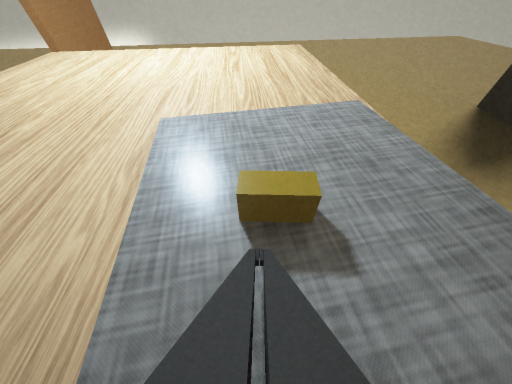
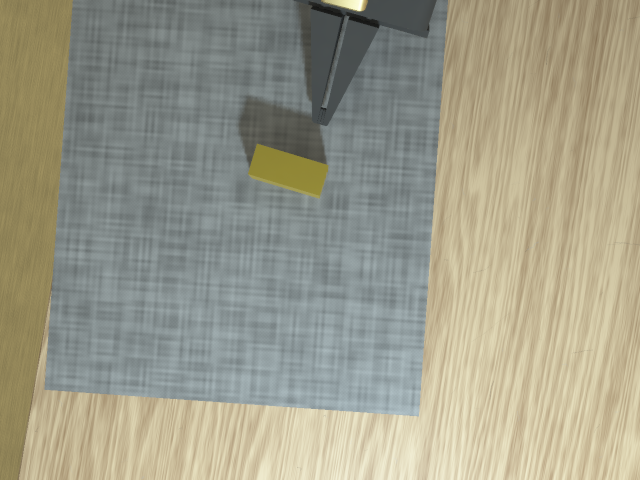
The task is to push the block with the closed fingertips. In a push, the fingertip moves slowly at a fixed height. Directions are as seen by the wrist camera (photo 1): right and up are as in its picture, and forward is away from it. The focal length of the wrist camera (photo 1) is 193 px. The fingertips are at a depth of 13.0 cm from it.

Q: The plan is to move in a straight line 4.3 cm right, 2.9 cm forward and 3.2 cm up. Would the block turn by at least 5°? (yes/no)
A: yes

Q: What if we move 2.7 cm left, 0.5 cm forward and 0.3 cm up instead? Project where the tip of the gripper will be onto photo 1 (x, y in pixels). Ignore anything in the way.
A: (220, 244)
